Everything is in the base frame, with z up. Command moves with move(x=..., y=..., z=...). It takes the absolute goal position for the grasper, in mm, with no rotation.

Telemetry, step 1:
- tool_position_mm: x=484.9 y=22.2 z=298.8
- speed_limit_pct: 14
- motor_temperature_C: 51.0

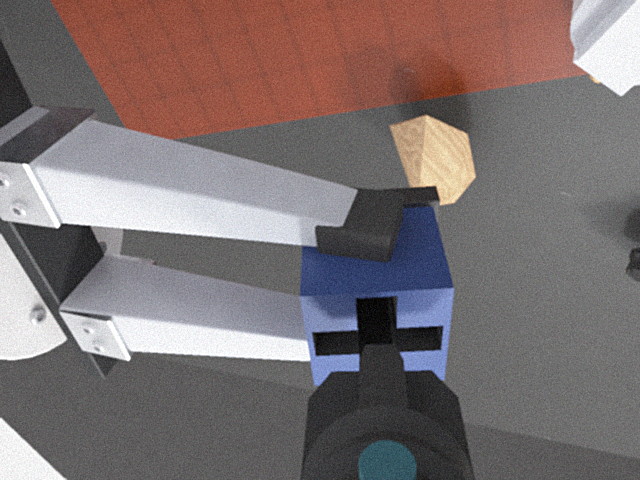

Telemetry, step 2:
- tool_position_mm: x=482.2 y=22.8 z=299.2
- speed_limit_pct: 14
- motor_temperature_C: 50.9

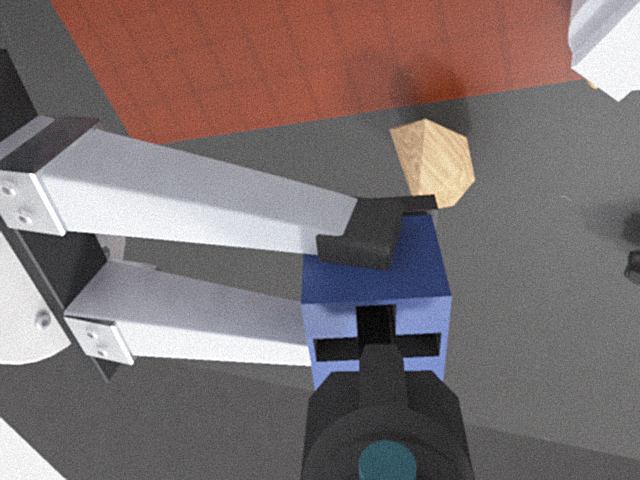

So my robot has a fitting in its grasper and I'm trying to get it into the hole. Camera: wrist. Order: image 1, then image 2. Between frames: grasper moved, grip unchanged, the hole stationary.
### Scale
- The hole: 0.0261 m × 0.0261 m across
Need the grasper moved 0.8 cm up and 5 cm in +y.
move(x=482.2, y=72.8, z=307.2)
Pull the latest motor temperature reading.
50.9 C
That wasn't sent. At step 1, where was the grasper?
x=484.9 y=22.2 z=298.8
